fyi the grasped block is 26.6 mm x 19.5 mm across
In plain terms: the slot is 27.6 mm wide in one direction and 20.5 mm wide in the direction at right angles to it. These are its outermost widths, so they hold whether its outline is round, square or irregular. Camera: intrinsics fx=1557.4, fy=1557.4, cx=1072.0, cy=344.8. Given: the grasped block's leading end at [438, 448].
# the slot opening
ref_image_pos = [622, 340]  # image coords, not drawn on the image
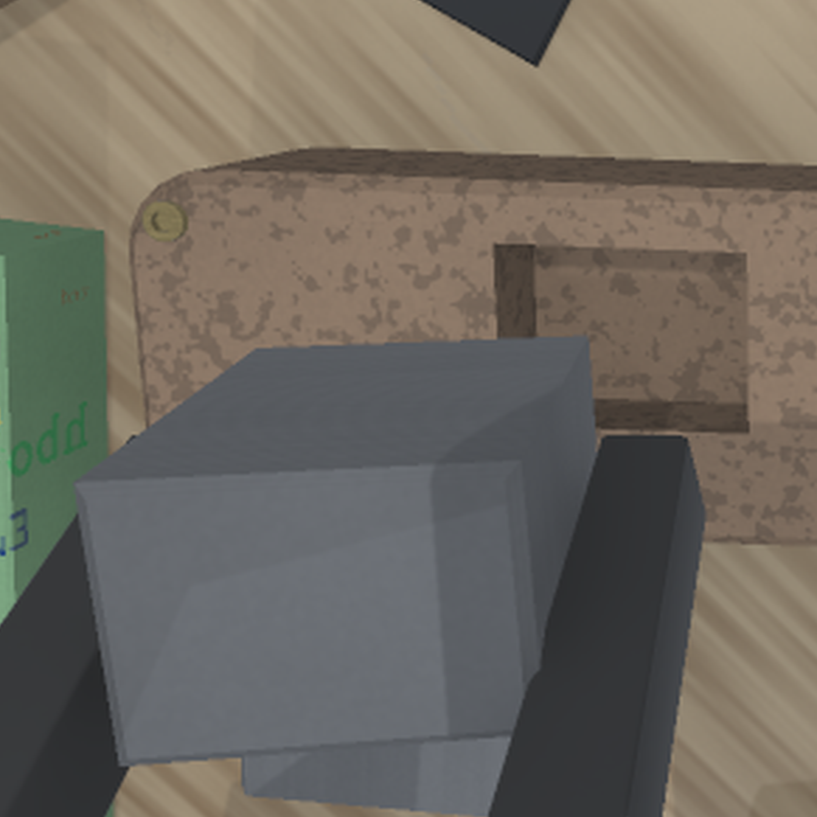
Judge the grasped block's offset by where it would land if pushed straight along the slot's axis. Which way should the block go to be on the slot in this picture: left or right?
right
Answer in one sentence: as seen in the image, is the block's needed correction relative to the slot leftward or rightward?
Its needed correction is rightward.
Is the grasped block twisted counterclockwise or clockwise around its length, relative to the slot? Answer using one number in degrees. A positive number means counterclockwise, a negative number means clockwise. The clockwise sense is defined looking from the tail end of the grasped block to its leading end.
2
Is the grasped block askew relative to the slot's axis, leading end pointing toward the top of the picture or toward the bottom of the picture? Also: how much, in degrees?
up, 1°
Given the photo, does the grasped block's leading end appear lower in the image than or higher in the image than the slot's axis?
lower
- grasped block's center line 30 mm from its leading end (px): [342, 582]
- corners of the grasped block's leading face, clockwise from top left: [274, 356], [579, 344], [593, 535], [299, 552]
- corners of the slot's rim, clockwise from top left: [492, 243], [747, 252], [749, 434], [501, 425]
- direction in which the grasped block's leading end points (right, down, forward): [-0.17, -0.24, 0.96]
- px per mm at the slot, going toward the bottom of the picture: 8.9
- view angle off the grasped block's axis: 21°
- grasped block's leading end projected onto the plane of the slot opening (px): [575, 350]
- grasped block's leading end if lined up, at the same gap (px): [499, 435]
